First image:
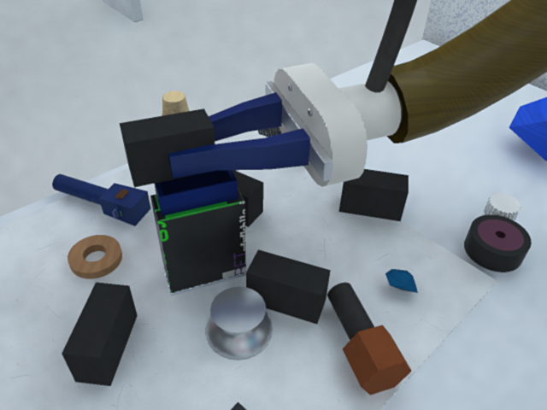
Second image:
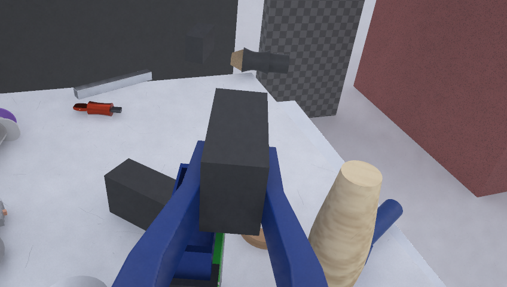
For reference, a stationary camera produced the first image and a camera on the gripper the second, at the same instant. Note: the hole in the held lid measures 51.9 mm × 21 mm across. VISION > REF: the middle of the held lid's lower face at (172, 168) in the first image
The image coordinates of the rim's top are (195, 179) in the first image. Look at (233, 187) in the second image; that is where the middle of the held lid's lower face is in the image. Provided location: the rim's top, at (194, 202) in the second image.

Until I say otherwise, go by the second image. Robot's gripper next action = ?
Move the held lid 16.3 mm to the left and 10.4 mm toward the viewer. Then slide it straight on.
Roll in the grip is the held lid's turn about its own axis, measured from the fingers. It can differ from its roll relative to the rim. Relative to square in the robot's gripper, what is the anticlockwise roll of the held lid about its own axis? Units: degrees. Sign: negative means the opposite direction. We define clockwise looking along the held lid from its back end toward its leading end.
0
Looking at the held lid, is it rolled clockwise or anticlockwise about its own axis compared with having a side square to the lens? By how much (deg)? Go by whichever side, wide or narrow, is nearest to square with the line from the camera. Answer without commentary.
0°
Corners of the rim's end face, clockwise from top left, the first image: (153, 178), (228, 162), (237, 180), (159, 197)
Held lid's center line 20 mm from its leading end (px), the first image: (169, 143)
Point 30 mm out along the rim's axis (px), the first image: (191, 141)
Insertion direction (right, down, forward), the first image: [-0.02, 0.74, 0.67]
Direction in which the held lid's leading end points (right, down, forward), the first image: [-0.02, 0.74, 0.67]
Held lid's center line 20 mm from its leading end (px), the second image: (236, 150)
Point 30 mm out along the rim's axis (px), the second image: (194, 144)
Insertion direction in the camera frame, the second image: [-0.10, 0.82, 0.57]
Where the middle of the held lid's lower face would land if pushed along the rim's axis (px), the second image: (233, 187)
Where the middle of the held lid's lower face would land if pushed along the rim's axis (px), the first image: (172, 168)
